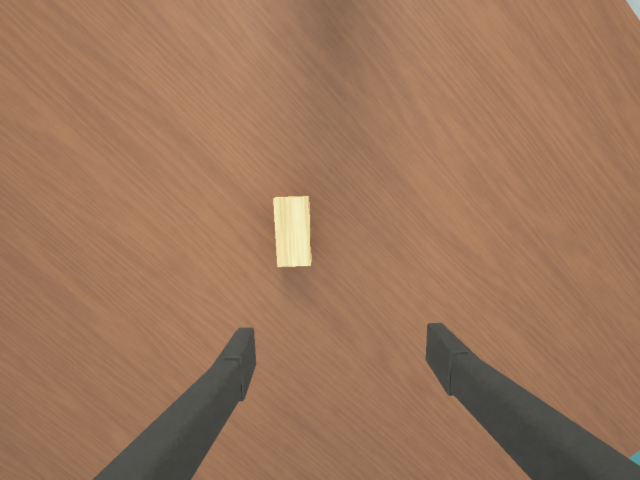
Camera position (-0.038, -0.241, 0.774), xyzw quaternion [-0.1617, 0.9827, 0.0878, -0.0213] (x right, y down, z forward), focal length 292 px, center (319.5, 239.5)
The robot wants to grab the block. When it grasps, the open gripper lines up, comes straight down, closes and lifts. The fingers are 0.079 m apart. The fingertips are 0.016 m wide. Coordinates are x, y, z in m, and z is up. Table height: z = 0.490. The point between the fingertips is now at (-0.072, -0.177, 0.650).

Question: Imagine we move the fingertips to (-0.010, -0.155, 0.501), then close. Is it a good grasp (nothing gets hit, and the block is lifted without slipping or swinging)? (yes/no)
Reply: no
